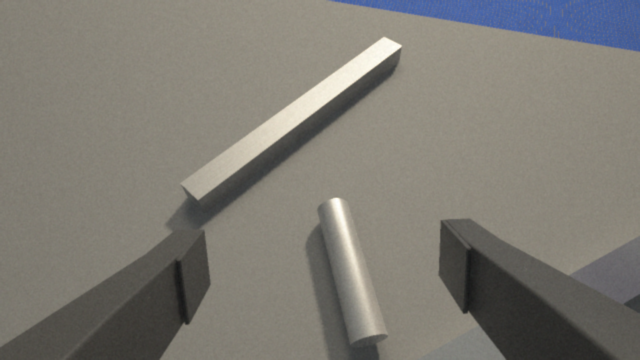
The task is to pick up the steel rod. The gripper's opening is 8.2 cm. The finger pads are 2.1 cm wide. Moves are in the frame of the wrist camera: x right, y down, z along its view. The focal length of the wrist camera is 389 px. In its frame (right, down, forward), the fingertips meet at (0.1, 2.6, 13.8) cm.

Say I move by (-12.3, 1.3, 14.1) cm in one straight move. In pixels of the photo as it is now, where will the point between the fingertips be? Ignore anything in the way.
(150, 233)

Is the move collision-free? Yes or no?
No

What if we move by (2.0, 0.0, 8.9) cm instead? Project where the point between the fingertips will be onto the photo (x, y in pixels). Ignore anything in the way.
(357, 224)

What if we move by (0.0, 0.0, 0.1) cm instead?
(323, 251)

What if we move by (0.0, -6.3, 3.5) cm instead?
(322, 95)

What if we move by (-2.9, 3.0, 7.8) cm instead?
(269, 281)

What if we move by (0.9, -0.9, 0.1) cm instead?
(347, 228)

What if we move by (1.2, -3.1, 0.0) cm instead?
(356, 165)

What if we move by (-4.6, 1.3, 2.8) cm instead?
(214, 271)
